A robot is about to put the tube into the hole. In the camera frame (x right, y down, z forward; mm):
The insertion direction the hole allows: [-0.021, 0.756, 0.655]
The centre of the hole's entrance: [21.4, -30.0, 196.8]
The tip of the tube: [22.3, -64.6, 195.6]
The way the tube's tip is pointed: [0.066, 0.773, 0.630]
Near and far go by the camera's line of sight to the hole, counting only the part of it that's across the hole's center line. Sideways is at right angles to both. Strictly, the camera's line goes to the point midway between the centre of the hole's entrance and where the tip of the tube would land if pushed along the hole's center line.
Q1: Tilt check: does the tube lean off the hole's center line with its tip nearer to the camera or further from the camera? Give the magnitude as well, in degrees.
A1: 1 deg nearer

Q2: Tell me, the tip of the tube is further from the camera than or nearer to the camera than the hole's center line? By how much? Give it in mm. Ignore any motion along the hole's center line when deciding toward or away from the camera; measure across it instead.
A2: 21.6 mm further

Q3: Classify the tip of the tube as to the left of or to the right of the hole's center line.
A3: Left

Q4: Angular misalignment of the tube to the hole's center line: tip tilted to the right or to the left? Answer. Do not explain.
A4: Right
